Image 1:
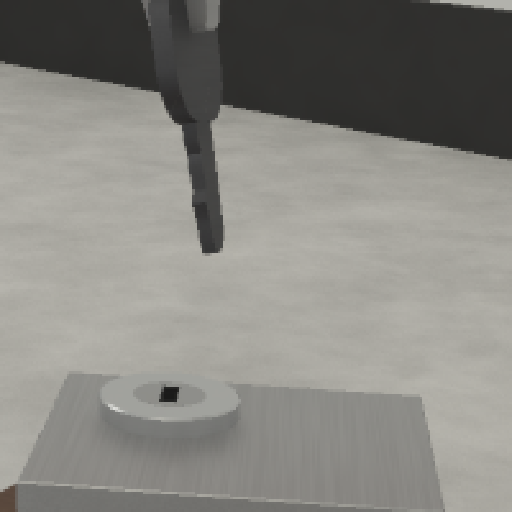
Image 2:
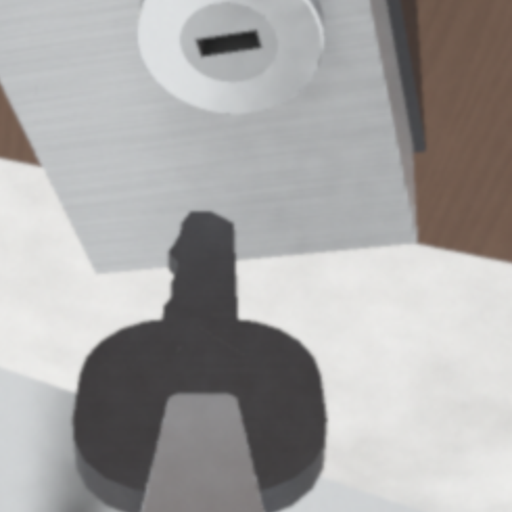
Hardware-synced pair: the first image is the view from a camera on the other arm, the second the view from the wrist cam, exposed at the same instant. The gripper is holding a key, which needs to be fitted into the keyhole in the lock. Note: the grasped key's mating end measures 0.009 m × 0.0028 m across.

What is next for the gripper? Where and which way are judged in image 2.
Tilt the key's back end 4.8° left and 13.7° away from the camera, pivoting on its tip. Twist it 14.5° counterclockwise, as seen from its back end. Shift the key 7.8 mm toward the camera. Then guide it straight in.
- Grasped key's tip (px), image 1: [212, 253]
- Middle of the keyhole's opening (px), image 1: [169, 394]
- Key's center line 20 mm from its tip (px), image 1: [198, 144]
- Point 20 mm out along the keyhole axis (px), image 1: [173, 297]
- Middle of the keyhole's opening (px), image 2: [228, 43]
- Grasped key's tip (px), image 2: [200, 219]
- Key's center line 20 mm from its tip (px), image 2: [200, 311]
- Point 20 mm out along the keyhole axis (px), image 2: [214, 130]
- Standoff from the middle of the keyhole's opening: 29.7 mm
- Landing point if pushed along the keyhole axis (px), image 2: [222, 82]
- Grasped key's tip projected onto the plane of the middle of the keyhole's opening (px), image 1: [204, 401]
